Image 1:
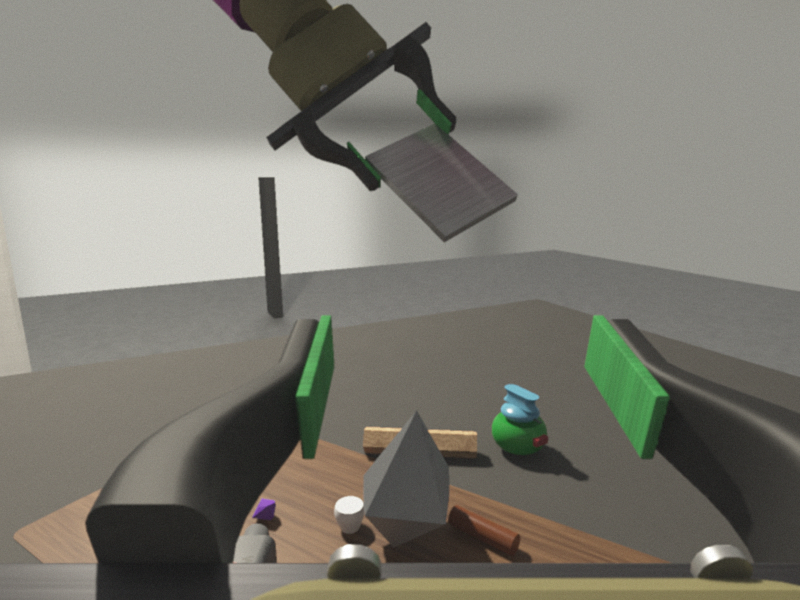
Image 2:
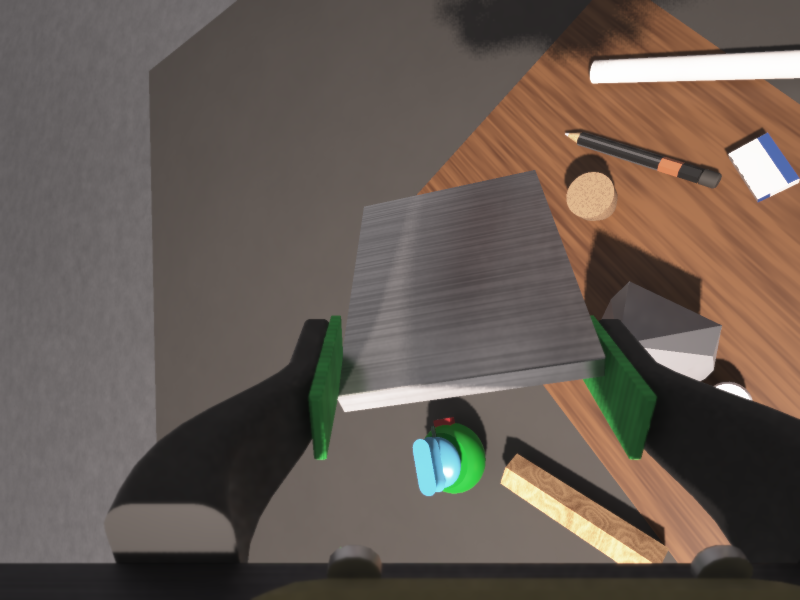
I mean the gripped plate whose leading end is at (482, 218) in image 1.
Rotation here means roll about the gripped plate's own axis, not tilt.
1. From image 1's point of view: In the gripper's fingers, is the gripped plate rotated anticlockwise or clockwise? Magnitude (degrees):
clockwise, 15°
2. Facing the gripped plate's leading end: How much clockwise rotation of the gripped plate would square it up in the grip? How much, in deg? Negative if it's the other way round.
-15
